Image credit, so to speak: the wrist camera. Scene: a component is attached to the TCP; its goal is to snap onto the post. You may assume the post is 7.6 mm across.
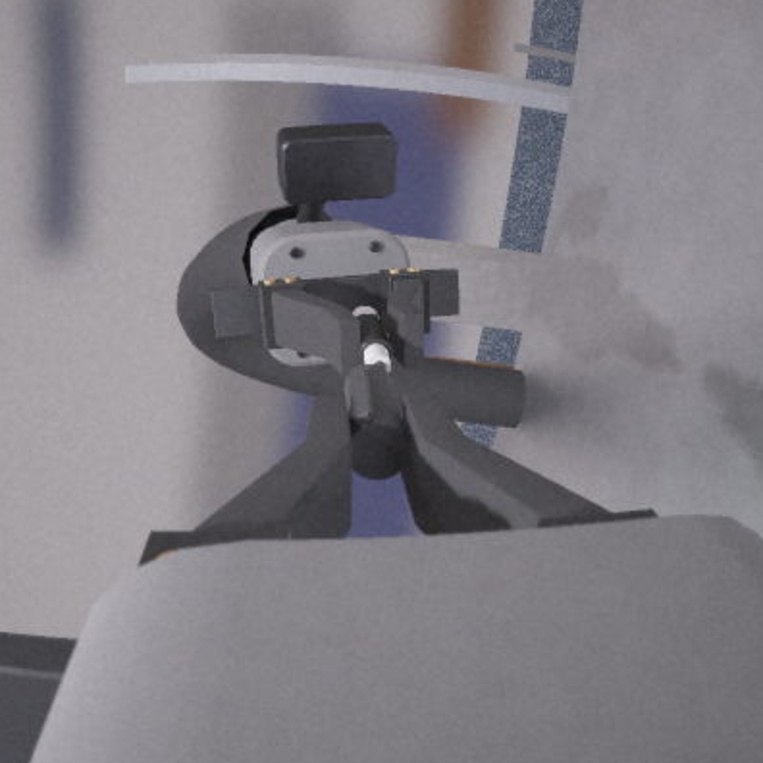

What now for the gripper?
Shift the component 4 mm right and 7 mm farther from the camera. Then slide it straight on.
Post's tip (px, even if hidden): (382, 374)
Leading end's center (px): (368, 386)
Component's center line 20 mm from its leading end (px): (373, 421)
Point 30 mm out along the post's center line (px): (394, 416)
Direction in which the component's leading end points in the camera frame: [0.04, -0.39, 0.92]
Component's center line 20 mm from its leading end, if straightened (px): (376, 419)
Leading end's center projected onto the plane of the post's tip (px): (361, 356)
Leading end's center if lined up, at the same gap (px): (391, 406)
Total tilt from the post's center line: 1.8°
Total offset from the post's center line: 8 mm
